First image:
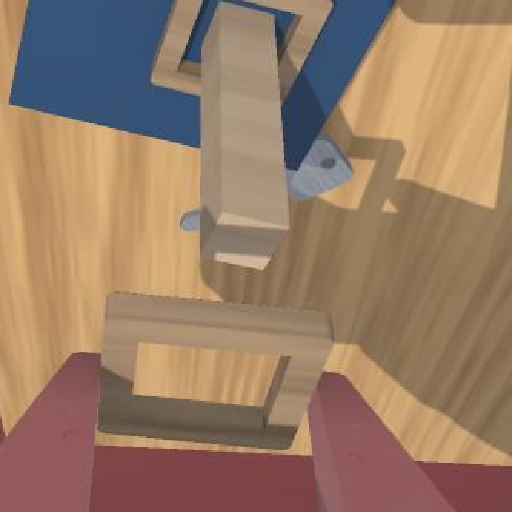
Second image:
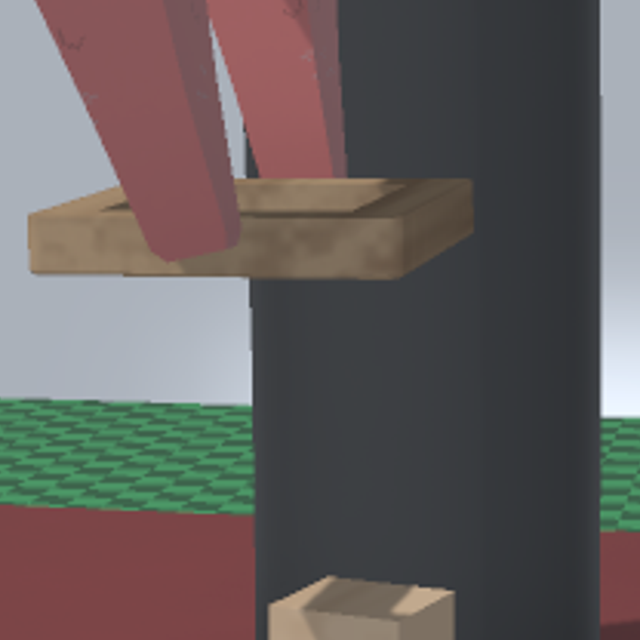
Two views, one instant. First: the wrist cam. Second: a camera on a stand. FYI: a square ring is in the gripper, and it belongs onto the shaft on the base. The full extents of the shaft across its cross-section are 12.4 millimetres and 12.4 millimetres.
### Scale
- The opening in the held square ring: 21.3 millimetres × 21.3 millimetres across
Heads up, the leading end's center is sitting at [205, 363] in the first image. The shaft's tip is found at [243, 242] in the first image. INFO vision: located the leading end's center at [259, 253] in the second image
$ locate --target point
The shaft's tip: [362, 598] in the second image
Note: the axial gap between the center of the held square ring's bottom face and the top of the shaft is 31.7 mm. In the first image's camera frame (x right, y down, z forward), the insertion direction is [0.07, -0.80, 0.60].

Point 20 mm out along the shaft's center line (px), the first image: [246, 332]
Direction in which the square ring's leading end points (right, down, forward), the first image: [0.09, -0.79, 0.61]

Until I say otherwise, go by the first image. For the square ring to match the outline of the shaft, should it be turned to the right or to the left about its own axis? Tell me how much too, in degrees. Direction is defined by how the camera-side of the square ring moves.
11.3° right

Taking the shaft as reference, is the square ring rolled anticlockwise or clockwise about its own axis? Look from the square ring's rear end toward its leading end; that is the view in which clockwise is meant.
Anticlockwise
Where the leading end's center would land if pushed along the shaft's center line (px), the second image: [261, 613]
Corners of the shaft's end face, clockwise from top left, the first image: [222, 212], [289, 227], [263, 270], [199, 256]
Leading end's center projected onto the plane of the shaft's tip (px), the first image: [205, 211]

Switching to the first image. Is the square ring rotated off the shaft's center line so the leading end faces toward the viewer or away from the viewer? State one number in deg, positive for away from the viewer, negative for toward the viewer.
0.8

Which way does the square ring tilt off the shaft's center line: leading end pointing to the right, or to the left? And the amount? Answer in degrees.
0.9° right

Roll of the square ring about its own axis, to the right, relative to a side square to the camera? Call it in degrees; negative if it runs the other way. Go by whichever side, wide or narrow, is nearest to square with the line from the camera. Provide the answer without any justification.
6.7

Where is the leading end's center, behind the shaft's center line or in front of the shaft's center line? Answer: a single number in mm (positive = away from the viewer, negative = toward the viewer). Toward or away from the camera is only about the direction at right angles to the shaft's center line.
-8.3

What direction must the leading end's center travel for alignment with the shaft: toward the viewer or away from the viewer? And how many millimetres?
8.3 mm away
